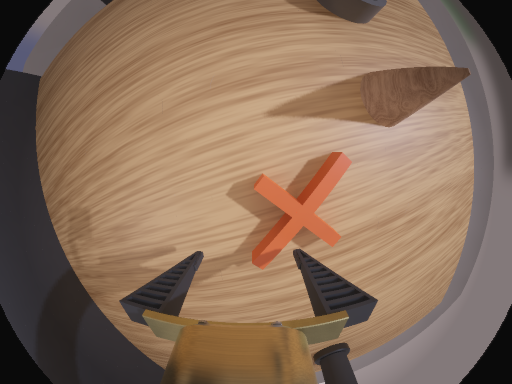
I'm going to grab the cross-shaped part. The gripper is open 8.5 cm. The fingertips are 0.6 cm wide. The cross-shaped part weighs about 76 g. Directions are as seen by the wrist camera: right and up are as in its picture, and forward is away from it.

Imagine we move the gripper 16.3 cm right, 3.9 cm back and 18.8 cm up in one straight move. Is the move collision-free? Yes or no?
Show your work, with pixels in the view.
Path of the gripper's tip: (247, 254) to (396, 74)
Height above the table: 3.7 cm to 3.7 cm
After 18.4 cm, a finger hits the cone at (404, 114).
Answer: No
